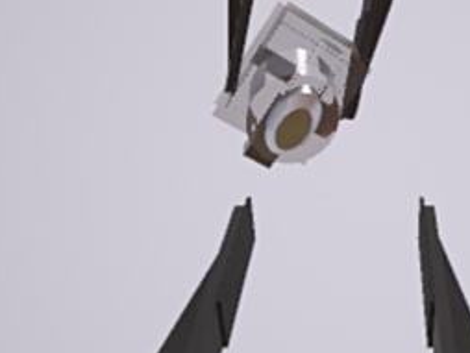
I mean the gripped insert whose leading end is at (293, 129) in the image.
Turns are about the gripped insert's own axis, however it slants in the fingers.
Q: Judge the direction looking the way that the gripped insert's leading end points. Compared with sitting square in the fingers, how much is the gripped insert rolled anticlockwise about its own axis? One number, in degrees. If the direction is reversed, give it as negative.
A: 18
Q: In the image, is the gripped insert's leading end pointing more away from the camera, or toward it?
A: toward
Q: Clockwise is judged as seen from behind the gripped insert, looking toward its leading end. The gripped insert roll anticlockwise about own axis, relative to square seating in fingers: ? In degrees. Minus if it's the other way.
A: 18
